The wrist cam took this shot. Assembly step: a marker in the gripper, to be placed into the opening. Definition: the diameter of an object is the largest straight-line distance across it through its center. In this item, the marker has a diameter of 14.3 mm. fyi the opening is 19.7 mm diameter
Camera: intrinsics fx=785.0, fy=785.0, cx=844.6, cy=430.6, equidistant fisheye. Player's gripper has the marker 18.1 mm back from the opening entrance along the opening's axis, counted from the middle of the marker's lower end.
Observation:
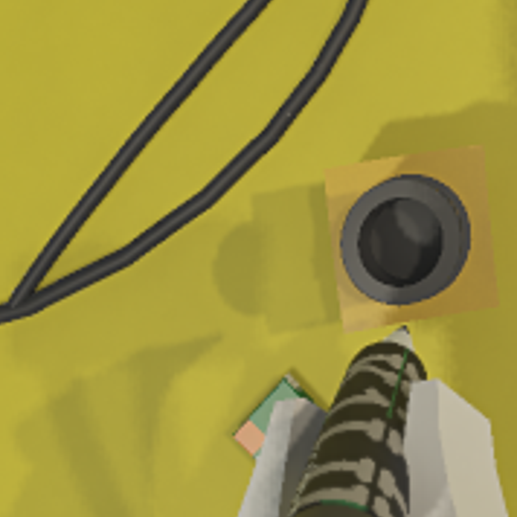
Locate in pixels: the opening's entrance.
x=400, y=242
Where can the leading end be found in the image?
x=404, y=328
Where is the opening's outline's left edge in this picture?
x=357, y=247
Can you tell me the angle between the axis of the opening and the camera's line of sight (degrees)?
6
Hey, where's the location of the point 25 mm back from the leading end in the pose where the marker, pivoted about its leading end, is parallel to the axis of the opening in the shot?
x=392, y=349
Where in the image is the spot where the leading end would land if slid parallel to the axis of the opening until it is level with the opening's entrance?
x=411, y=316
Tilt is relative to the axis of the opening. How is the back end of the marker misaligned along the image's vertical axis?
Tilted down
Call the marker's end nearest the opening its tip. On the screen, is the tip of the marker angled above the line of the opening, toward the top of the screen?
Yes
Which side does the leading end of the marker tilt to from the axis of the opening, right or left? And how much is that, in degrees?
2° right
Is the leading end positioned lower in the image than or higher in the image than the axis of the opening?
Lower
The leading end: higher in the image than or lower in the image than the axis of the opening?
Lower
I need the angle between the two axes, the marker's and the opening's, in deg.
9
